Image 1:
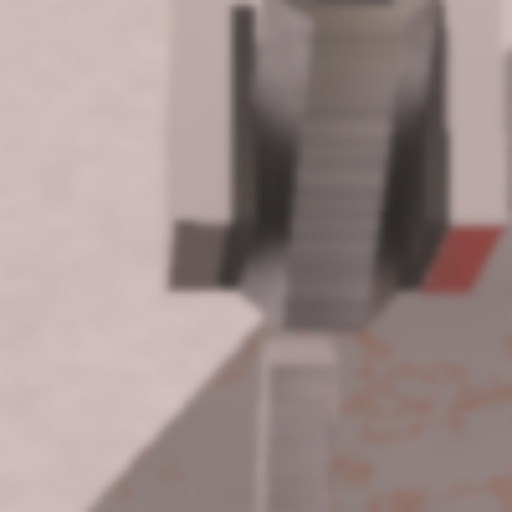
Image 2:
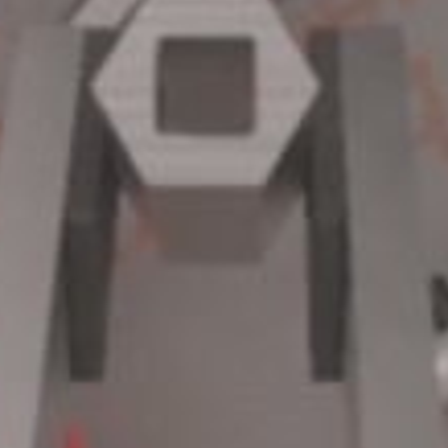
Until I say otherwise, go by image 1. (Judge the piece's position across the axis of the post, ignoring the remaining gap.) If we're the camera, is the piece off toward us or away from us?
away from us

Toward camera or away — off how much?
3 mm away from the camera.

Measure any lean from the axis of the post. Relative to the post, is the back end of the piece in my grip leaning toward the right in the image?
Yes

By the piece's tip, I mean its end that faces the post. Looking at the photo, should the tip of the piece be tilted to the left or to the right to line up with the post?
To the right.

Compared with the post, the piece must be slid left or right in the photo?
Left

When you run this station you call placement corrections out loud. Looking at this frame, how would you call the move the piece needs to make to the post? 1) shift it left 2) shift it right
1

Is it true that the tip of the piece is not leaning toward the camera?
Yes

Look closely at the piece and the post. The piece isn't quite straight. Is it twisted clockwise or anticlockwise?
clockwise
